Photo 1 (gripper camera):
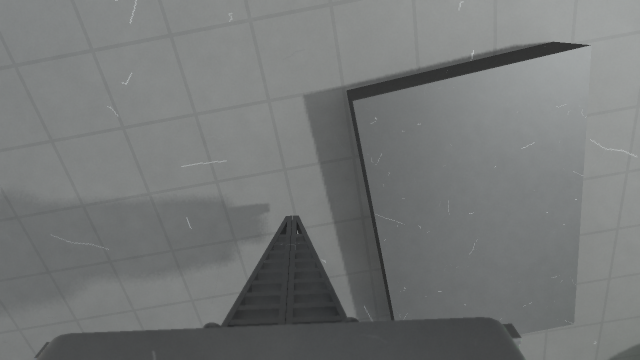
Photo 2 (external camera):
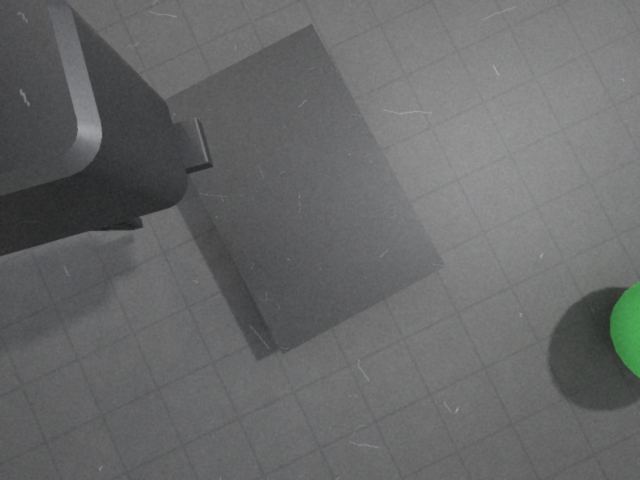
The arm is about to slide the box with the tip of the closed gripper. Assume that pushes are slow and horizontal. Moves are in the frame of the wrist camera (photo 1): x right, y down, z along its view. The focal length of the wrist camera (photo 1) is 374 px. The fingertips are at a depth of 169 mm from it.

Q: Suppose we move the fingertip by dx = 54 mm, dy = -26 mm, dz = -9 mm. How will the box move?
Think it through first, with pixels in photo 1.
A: The push goes from (292, 220) to (416, 160).
In photo 1, it goes mostly right.
The center of mass is at (469, 216). Projected to the push's height, it's at (474, 222).
The push's line passes above the center of mass.
Pushing right, above the center of mass, turns it clockwise.
Answer: It slides, and turns clockwise by about 15° (seen from above).
